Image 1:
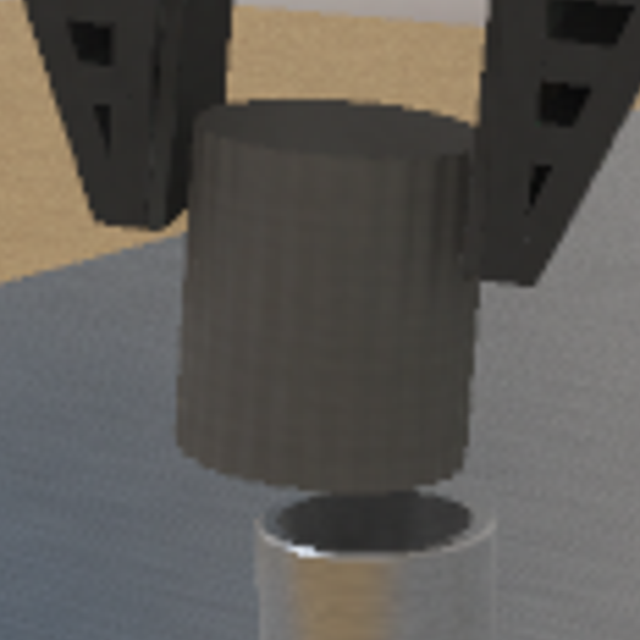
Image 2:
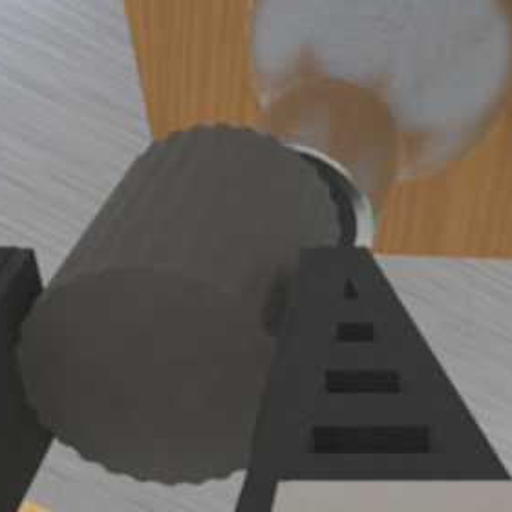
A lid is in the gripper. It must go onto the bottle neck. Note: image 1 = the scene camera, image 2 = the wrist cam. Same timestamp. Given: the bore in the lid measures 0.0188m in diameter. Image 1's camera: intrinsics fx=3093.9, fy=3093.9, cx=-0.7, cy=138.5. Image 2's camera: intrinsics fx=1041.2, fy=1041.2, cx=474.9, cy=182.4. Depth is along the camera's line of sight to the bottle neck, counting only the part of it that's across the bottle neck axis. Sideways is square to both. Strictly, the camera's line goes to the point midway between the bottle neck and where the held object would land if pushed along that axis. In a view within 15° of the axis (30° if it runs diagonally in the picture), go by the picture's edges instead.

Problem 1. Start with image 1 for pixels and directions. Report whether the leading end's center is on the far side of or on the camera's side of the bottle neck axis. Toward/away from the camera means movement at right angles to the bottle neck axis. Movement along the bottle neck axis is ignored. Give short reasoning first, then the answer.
Image 1: leading end at [319, 447], bottle neck at [374, 518]
Image 2: leading end at [230, 222], bottle neck at [289, 220]
Let g be the gap along the axis, d the offset away from image 1's camera, and s the offset to the right in image 1
s ≈ -4.1 mm
In image 1 it looks 5.5 mm out along the axis: 0.95 g + 0.3 d = 5.5
In image 2 it looks 3.0 mm out along the axis: 0.58 g - 0.62 d - 0.53 s = 3.0
Solving: g = 4.8 mm, d = 3.2 mm
Final answer: far side
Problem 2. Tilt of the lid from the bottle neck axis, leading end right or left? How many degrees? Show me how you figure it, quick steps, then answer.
Leading end at [319, 447]
20 mm back along its center line: [336, 198]
If it were straight, that would be at [311, 197]
The difference has a component of 24.9 px right
At about 13.07 px/mm, that's 24.9 / 13.07 = 1.9 mm
Its tail end leans asin(1.9 / 20) = 5° that way, so its leading end points left
Final answer: 5 deg left
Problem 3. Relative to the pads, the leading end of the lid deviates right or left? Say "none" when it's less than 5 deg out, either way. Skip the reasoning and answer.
none
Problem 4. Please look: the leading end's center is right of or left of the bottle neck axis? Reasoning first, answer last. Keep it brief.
Leading end at [319, 447], bottle neck at [374, 518]
Gap along the axis ≈ 4.8 mm
Pushed straight on, it lands at [321, 507]
Its miss has a component of 52.9 px left
Scale that way ≈ 12.92 px/mm
Offset = 52.9 / 12.92 = 4.1 mm
Final answer: left
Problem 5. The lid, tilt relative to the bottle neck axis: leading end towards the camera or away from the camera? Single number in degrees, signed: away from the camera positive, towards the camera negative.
1
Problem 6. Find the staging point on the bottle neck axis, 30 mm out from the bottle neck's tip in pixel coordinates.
[364, 137]
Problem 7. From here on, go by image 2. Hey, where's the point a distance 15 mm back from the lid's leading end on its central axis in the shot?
[190, 307]
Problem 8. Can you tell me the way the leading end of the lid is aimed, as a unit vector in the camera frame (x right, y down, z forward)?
[0.03, -0.48, 0.88]
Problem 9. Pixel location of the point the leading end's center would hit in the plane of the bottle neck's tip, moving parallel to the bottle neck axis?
[245, 199]
